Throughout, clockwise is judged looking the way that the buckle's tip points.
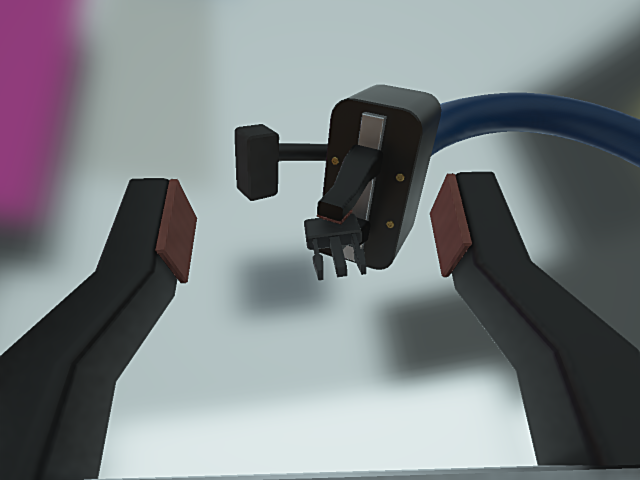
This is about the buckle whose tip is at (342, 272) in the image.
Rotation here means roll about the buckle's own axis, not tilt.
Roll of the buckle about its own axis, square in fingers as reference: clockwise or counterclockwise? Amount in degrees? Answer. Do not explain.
Clockwise, 10°

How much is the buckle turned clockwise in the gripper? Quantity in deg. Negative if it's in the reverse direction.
+10
